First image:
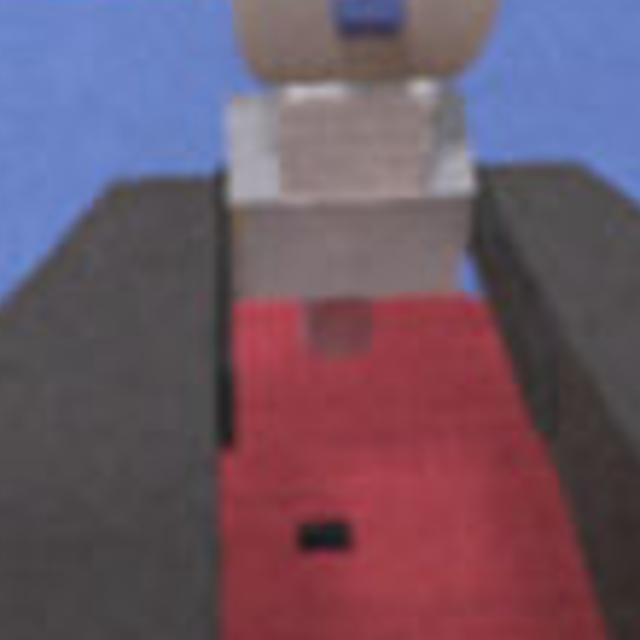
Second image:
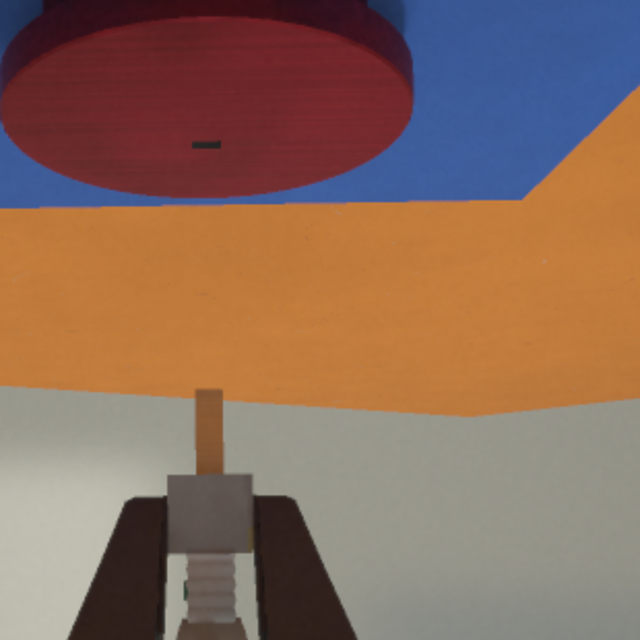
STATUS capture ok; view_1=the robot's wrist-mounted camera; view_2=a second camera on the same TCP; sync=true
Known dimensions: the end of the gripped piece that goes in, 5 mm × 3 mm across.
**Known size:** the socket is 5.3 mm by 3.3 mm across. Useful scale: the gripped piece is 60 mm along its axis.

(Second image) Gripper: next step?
It's lined up and straight, so slide it straight in.
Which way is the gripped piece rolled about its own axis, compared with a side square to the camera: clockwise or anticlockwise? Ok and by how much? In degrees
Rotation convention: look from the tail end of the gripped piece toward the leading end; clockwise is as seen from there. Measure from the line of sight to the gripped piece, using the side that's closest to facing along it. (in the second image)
Hard to tell from this view: probably between 25 deg clockwise and 10 deg anticlockwise. A closer look or another angle would help.
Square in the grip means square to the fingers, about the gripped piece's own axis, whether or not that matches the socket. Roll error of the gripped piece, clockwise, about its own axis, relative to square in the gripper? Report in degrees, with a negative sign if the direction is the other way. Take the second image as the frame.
0
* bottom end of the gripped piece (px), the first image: (337, 339)
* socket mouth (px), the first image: (325, 536)
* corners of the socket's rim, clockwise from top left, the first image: (296, 520), (352, 518), (354, 552), (297, 554)
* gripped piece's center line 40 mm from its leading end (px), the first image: (354, 46)
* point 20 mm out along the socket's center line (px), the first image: (329, 458)
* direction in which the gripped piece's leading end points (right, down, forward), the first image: [0.03, 0.54, 0.84]
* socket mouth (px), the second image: (206, 144)
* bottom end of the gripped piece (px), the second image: (208, 390)
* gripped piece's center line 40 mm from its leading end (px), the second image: (211, 613)
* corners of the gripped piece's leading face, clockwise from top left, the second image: (194, 389), (222, 389), (222, 391), (195, 391)
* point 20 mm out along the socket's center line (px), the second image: (207, 255)
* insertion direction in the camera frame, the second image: [-0.01, -1.00, 0.01]
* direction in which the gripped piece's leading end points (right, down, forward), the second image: [-0.01, -1.00, 0.01]
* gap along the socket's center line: 44.2 mm
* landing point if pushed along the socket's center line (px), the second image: (206, 144)
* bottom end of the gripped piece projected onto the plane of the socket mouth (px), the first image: (325, 536)
